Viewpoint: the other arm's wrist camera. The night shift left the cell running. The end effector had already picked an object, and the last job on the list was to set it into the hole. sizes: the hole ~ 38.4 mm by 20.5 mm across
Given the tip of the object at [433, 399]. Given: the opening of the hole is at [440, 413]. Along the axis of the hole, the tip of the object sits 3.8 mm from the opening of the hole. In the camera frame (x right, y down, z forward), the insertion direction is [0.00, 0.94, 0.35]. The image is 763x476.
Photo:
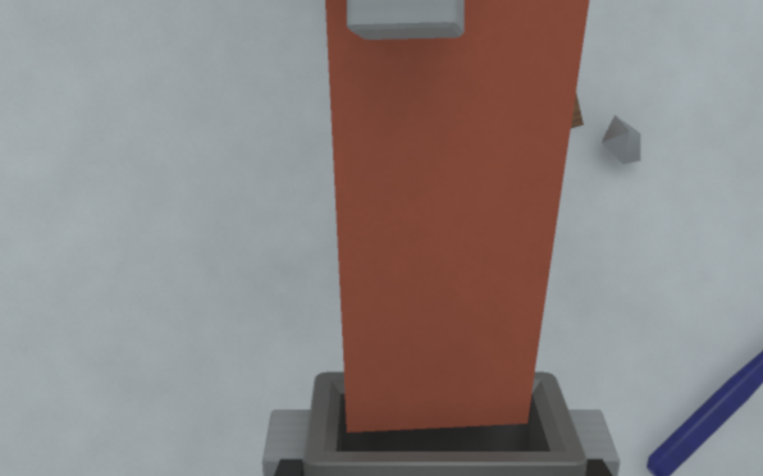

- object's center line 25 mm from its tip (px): [437, 299]
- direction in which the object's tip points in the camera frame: [0.01, 0.79, 0.61]
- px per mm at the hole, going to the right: 5.3
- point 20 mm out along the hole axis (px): [442, 317]
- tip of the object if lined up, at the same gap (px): [440, 395]
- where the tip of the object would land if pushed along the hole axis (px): [432, 416]
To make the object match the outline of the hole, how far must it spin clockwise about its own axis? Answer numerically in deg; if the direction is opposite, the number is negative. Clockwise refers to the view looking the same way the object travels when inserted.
3.0
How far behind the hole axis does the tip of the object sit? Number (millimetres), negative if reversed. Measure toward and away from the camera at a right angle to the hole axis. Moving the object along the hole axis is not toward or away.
-1
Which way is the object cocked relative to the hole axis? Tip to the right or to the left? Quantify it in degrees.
0.8° left
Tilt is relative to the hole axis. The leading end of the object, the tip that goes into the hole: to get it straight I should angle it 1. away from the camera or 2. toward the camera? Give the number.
2
